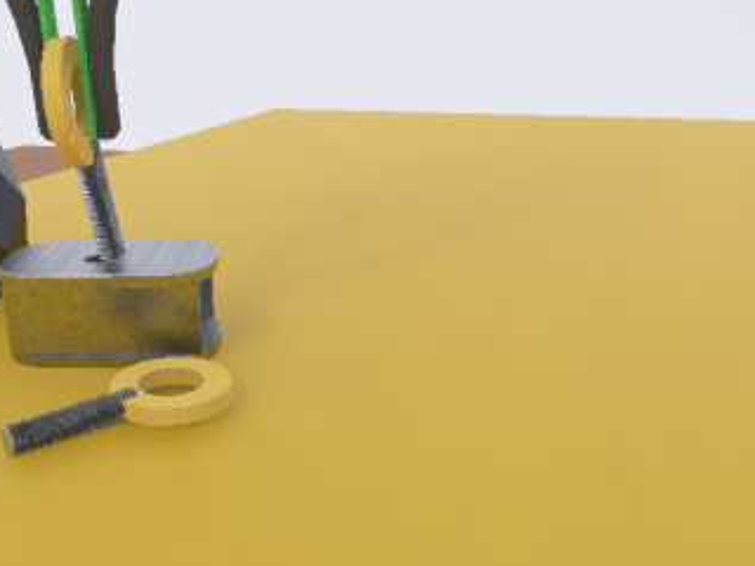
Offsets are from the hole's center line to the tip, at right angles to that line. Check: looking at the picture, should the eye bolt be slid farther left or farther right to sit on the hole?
Farther left

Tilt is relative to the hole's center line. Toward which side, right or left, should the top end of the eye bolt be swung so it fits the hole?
right

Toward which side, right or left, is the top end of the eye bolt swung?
left

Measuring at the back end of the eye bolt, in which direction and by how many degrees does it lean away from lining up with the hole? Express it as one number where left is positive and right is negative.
+8°

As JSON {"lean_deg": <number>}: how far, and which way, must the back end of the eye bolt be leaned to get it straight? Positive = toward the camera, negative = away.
{"lean_deg": -13}

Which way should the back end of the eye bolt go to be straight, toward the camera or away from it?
Away from the camera, by 13°.
